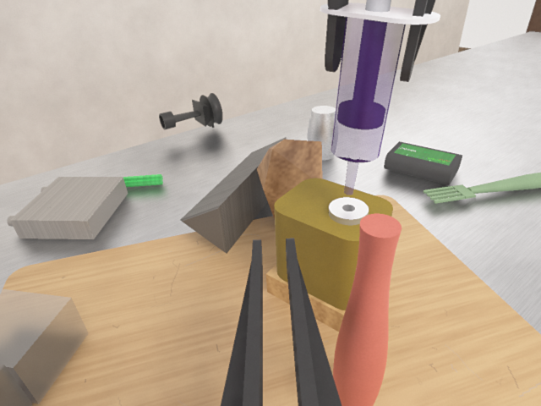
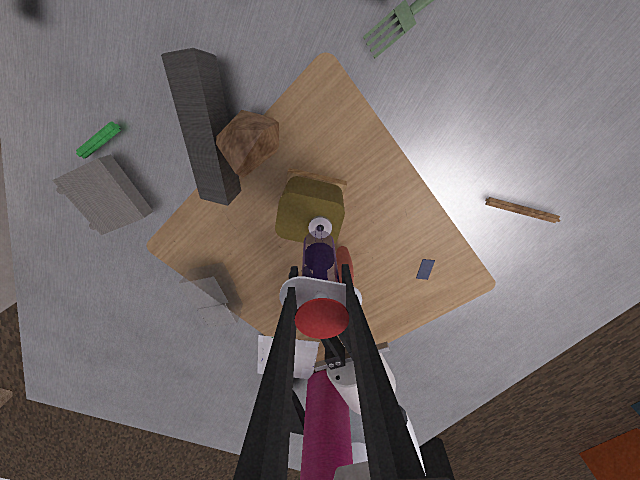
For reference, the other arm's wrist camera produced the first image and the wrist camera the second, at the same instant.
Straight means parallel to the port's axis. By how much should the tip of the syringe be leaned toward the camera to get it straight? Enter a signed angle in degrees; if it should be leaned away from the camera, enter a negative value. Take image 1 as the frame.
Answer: 2°
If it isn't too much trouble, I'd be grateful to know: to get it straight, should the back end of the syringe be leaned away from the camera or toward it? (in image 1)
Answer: Away
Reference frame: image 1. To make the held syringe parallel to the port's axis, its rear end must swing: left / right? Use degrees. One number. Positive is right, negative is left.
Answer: -3
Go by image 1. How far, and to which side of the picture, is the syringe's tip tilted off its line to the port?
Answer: 3° to the left
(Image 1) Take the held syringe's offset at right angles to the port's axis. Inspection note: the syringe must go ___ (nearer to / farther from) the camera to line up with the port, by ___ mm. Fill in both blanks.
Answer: Nearer to, 3.5 mm
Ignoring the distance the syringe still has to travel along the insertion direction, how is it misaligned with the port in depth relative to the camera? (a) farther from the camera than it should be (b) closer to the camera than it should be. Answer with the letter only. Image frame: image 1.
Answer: a
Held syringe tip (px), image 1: (348, 192)
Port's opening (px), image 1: (348, 207)
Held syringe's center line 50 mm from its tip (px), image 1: (363, 98)
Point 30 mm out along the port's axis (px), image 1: (353, 155)
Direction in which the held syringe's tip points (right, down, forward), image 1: [-0.01, 0.81, 0.58]
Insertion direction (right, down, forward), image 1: [0.03, 0.84, 0.55]
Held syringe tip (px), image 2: (318, 228)
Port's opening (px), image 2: (320, 228)
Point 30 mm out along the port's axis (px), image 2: (318, 245)
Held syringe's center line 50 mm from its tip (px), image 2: (319, 263)
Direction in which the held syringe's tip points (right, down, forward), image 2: [-0.03, -0.51, 0.86]
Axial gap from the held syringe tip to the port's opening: 7.1 mm
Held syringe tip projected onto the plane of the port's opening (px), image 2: (318, 224)
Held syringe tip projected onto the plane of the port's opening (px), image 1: (347, 204)
